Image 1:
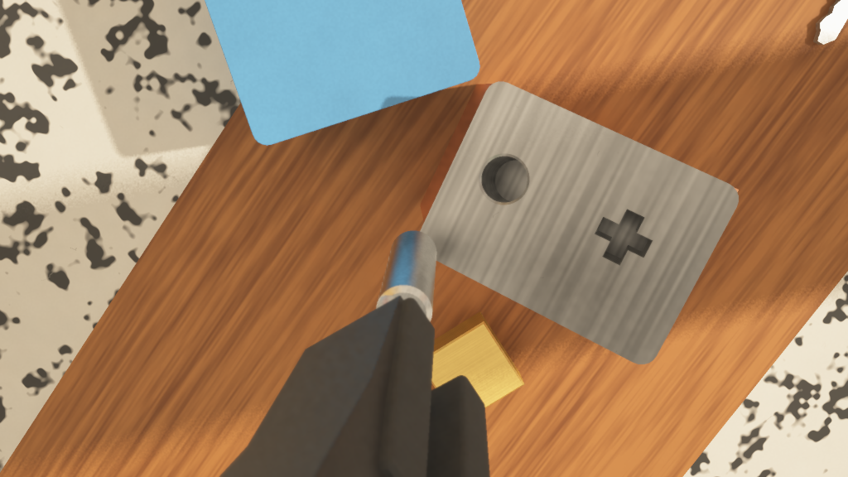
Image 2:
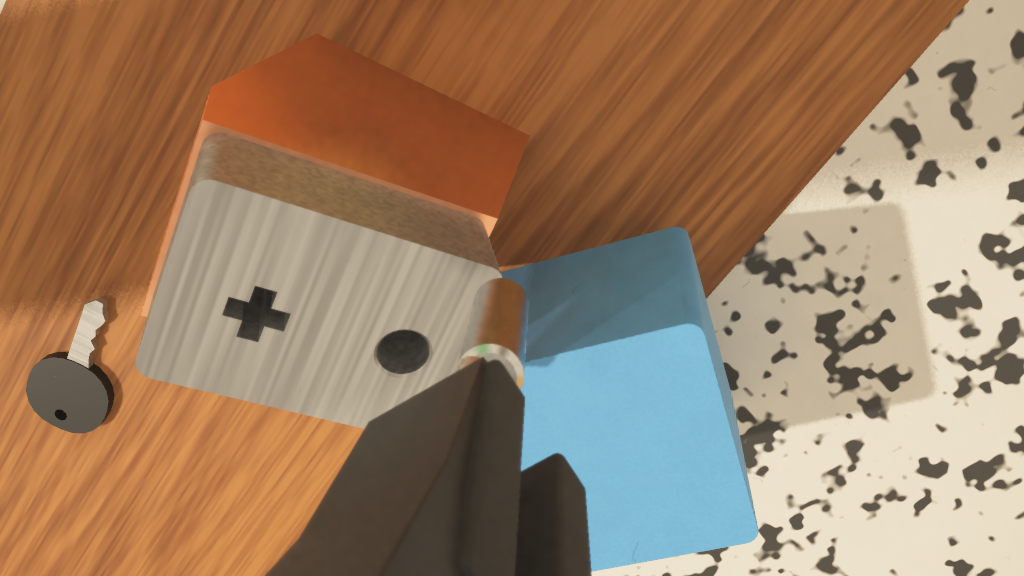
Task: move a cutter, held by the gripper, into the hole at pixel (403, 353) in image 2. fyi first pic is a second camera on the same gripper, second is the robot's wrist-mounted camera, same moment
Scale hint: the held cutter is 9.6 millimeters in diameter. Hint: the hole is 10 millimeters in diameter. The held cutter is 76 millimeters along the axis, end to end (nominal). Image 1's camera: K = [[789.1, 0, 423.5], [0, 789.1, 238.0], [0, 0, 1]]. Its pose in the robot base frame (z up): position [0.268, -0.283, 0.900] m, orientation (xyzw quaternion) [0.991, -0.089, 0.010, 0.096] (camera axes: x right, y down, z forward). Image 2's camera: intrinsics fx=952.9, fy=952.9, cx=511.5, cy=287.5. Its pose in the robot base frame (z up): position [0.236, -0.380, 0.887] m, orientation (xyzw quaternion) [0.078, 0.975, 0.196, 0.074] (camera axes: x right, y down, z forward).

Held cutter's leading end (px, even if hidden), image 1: (413,251)
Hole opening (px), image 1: (503,179)
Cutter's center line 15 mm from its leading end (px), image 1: (410,275)
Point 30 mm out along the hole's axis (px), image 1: (478,175)
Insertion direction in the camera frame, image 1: [0.25, -0.05, 0.97]
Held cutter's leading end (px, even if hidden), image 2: (501,302)
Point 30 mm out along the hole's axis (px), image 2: (418,459)
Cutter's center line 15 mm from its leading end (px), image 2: (496,332)
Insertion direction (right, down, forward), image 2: [-0.18, -0.51, 0.84]
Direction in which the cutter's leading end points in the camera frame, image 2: [0.04, -0.29, 0.96]
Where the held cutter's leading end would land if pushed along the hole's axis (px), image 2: (492,274)
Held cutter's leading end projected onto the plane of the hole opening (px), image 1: (425,248)
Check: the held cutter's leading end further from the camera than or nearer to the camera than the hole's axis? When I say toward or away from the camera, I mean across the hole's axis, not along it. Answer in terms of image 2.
Nearer
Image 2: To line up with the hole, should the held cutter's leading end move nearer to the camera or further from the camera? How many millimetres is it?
12.7 mm further
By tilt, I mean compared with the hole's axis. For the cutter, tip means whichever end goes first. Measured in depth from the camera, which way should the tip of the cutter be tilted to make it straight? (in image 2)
Toward the camera
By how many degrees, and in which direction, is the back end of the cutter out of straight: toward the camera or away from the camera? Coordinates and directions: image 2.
16°, toward the camera
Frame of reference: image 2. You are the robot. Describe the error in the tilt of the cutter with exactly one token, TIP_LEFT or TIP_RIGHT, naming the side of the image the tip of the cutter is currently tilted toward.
TIP_RIGHT
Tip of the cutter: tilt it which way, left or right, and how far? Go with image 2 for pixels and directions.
10° to the left
